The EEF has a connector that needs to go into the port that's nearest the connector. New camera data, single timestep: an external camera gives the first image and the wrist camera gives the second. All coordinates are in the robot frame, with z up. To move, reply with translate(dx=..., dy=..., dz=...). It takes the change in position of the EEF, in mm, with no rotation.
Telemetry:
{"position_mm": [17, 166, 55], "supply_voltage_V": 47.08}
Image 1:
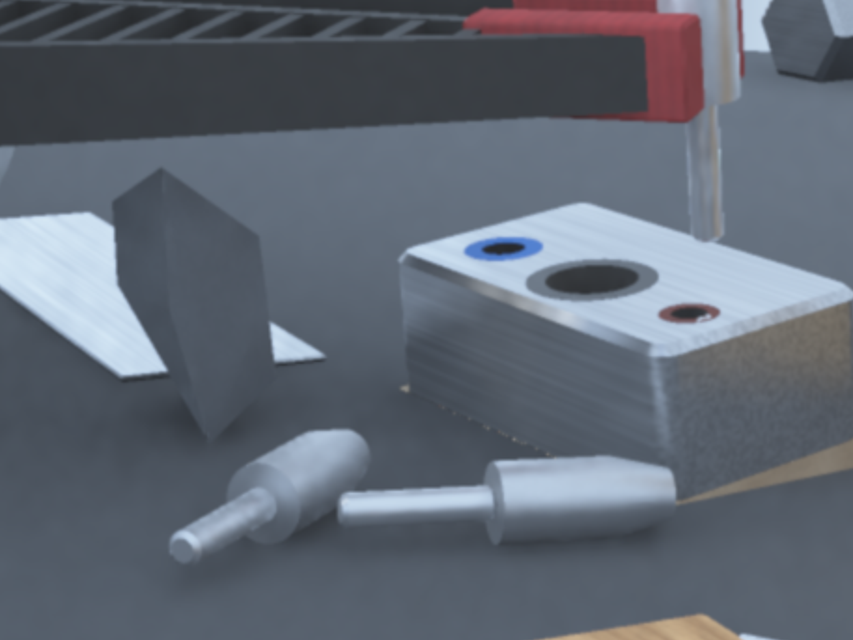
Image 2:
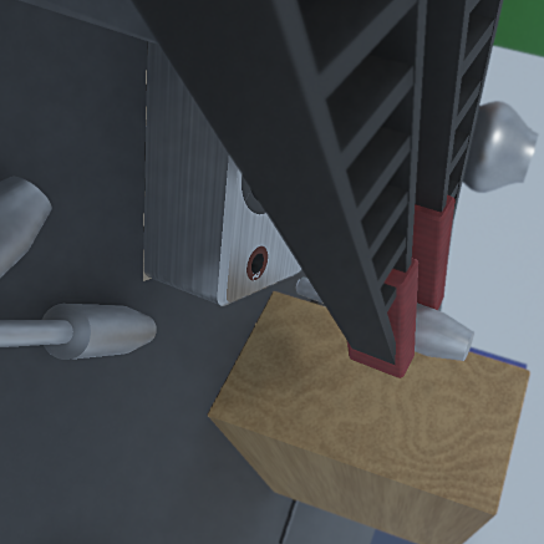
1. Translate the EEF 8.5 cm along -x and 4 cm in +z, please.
translate(dx=-85, dy=0, dz=40)
